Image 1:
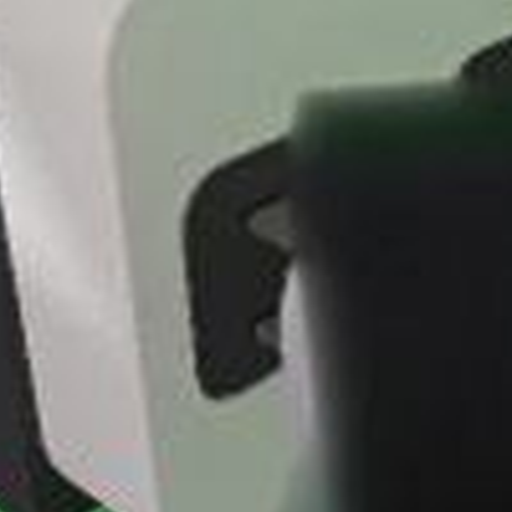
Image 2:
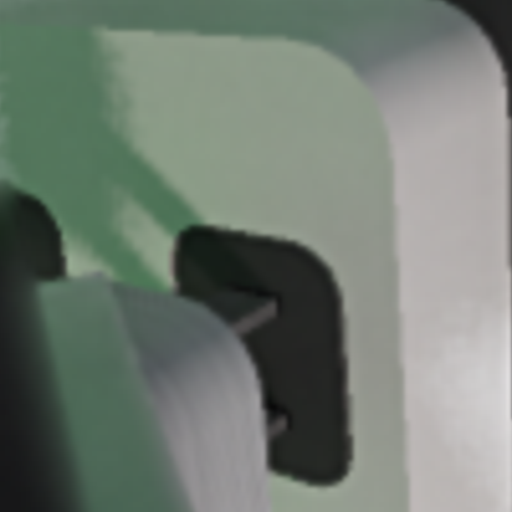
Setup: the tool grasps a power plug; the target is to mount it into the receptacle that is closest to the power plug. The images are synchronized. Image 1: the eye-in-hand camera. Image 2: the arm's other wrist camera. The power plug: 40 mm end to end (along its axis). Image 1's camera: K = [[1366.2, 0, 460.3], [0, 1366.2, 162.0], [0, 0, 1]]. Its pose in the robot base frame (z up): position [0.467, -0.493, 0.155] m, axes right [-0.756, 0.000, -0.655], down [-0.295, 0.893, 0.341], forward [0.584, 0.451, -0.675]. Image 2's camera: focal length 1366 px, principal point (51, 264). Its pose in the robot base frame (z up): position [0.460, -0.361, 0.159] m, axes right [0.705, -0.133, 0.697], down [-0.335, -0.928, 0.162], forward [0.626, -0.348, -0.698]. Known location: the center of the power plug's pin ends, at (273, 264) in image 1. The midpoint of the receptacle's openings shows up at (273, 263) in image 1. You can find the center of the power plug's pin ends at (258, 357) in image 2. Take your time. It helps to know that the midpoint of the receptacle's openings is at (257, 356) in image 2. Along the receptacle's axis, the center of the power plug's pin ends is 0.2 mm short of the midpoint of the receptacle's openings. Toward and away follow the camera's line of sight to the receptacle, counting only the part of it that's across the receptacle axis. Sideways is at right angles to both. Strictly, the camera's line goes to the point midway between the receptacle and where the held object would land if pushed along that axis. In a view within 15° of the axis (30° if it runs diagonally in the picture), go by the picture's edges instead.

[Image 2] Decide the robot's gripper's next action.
It's lined up and straight, so slide it straight in.
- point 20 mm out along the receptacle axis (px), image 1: (419, 336)
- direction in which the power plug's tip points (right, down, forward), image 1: [-0.76, -0.29, 0.58]
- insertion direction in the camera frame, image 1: [-0.76, -0.29, 0.58]
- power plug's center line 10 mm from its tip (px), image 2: (195, 395)
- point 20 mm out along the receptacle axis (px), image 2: (126, 437)
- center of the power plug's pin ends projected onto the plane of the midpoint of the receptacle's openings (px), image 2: (259, 356)
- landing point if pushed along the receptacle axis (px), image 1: (272, 264)

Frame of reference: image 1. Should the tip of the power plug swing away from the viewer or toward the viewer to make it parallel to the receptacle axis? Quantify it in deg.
0°
